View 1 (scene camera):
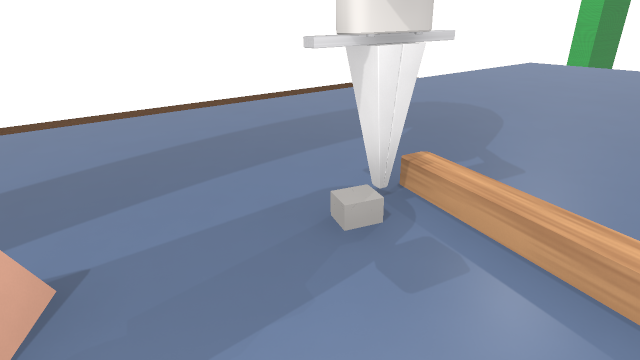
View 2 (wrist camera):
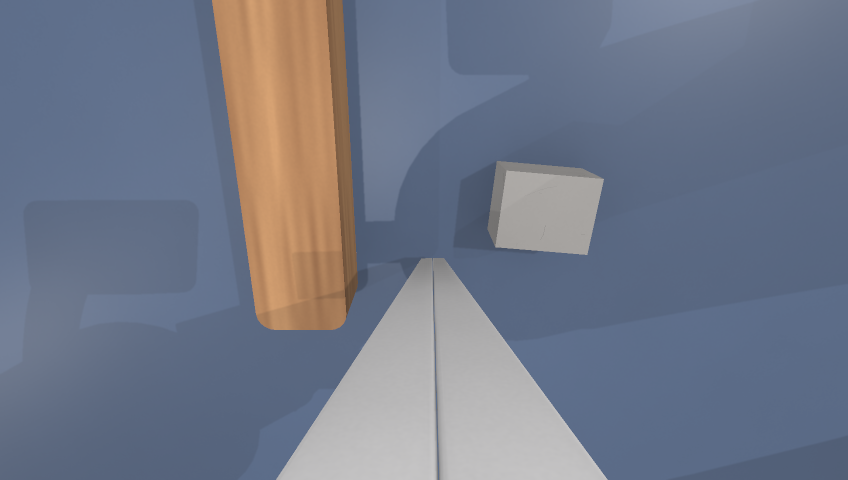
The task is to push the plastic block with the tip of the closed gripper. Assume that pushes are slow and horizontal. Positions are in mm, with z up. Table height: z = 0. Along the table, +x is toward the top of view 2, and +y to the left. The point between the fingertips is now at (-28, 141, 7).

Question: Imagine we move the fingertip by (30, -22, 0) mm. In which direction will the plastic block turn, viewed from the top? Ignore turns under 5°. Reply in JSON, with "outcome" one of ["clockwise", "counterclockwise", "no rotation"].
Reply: {"outcome": "clockwise"}
